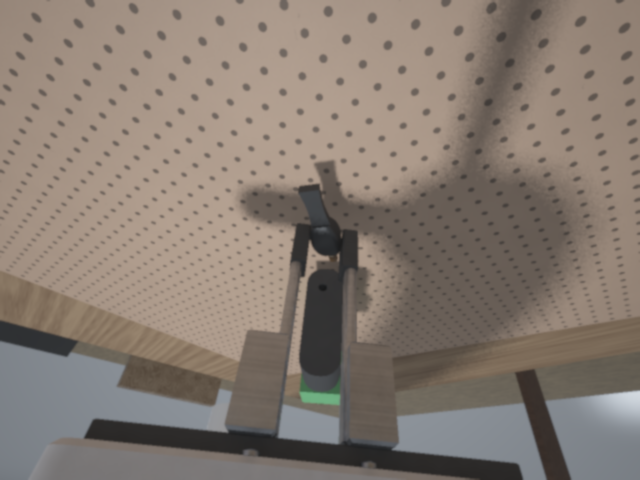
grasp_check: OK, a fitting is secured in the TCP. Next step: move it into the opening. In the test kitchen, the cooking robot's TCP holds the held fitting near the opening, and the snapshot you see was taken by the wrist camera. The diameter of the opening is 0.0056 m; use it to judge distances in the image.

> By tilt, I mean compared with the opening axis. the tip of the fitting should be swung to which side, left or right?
left
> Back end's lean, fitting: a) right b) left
b
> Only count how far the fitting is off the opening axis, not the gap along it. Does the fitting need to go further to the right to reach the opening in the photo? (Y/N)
N
